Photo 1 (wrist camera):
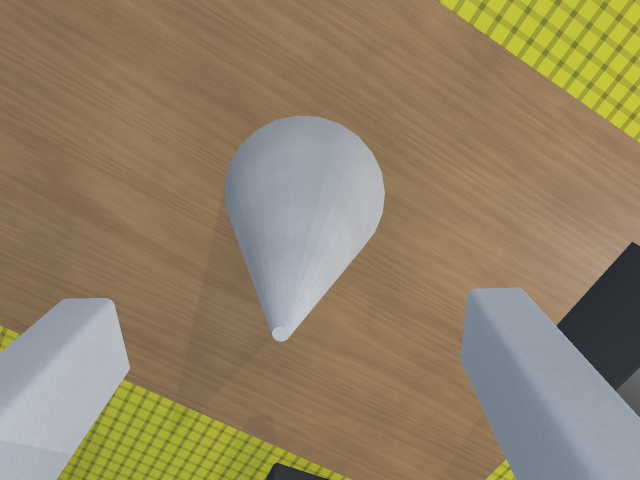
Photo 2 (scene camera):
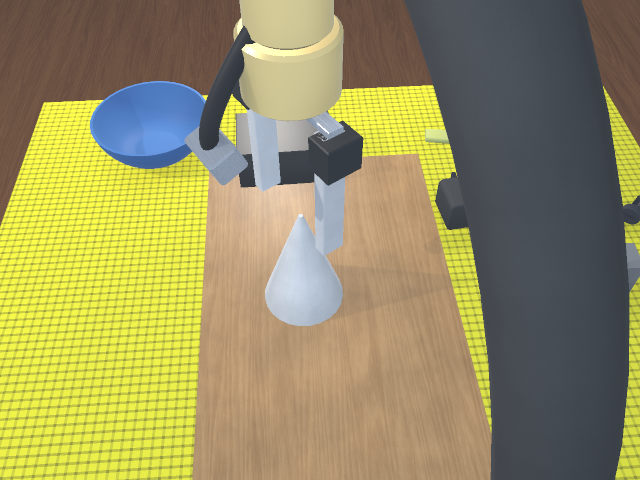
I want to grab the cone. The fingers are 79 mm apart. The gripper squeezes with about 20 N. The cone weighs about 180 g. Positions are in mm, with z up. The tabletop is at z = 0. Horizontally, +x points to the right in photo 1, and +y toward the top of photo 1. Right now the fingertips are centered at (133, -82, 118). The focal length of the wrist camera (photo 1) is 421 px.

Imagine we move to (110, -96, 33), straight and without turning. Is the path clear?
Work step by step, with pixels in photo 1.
Path of the gripper's tip: (291, 331) to (254, 248)
Height above the table: 118 mm to 33 mm
After 72 mm, a finger hits the cone at (359, 235).
Answer: No
